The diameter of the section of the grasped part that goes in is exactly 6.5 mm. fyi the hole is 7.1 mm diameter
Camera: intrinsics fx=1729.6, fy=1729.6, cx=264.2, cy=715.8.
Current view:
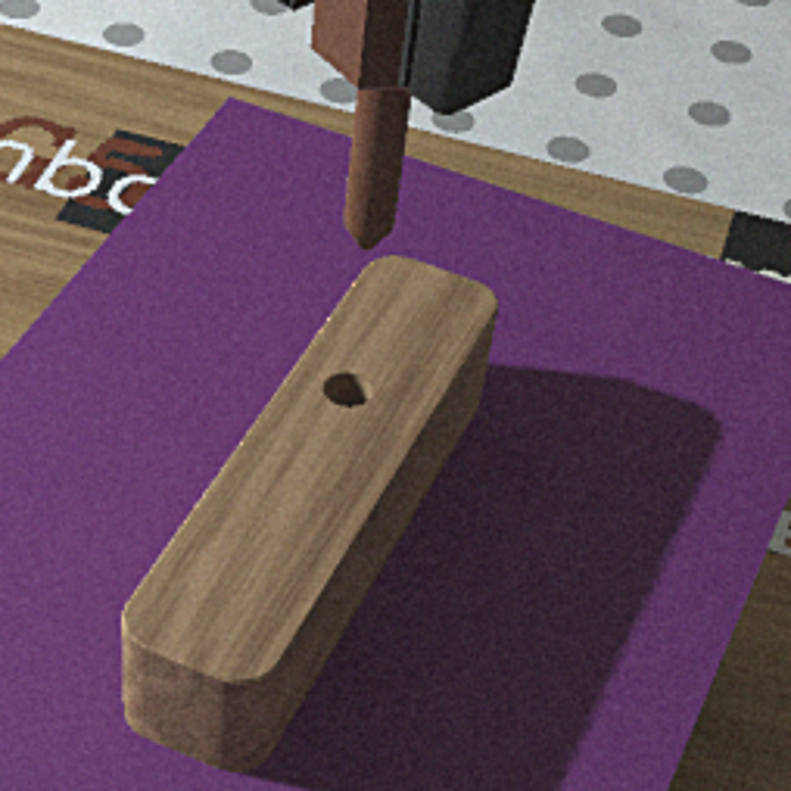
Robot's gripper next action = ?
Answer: It's lined up and straight, so guide it straight in.
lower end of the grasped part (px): (366, 247)
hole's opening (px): (347, 389)
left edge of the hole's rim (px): (322, 386)
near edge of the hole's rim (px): (345, 407)
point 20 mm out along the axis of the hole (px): (361, 275)
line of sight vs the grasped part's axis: 52.0°
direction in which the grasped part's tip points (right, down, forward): [-0.05, 0.59, 0.80]
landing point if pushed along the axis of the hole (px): (348, 389)
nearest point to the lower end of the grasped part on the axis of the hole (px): (364, 248)
